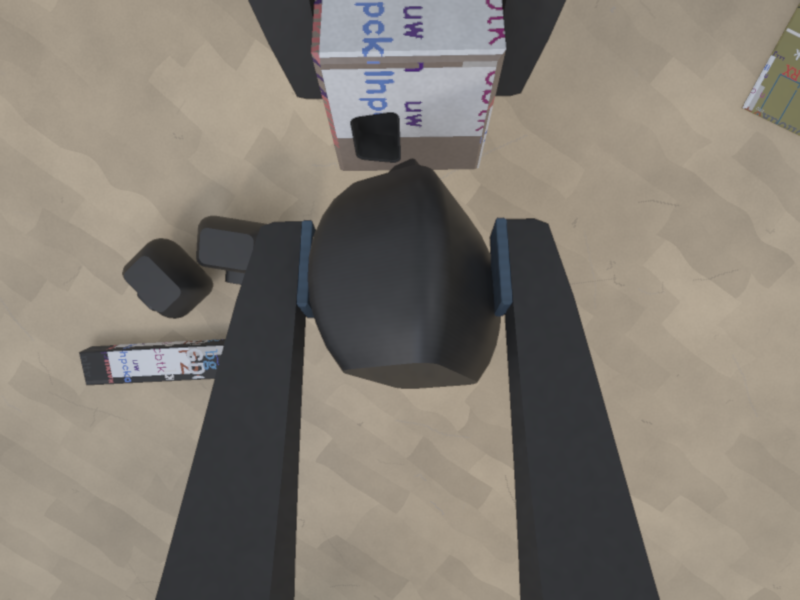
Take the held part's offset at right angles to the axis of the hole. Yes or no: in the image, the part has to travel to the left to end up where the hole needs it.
Yes

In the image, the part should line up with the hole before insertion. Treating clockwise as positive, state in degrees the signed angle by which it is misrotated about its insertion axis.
-25°

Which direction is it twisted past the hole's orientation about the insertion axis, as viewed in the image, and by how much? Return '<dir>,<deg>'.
counterclockwise,25

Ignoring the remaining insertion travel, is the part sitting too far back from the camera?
No.
